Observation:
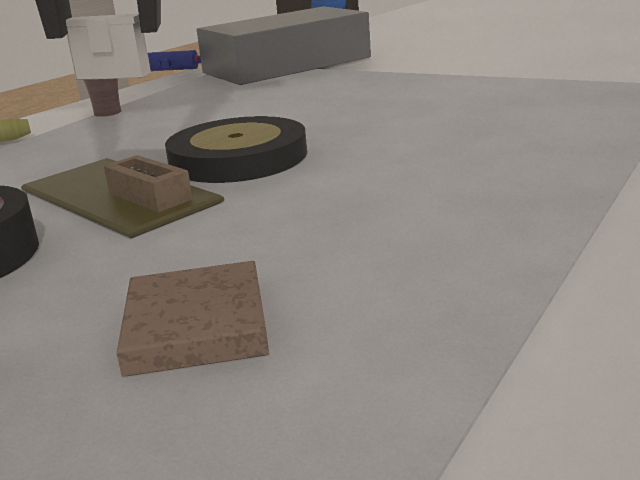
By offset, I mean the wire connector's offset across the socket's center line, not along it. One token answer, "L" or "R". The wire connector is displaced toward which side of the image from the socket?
L
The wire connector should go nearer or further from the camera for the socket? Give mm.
Nearer, 11.7 mm.
